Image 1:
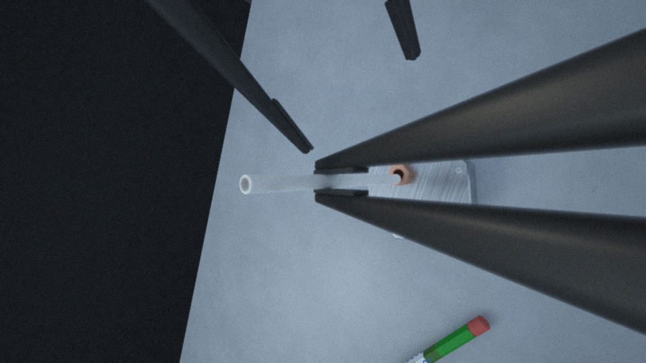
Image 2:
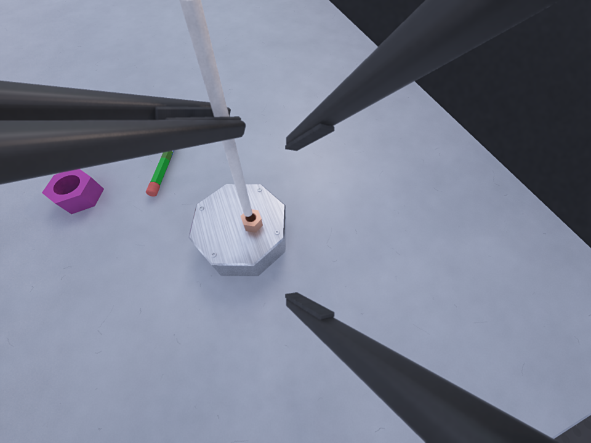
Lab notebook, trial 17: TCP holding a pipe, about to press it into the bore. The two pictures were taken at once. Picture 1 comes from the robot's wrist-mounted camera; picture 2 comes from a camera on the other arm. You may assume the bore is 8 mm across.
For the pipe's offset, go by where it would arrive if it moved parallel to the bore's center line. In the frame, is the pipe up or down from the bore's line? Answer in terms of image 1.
It's down from the line in the frame.
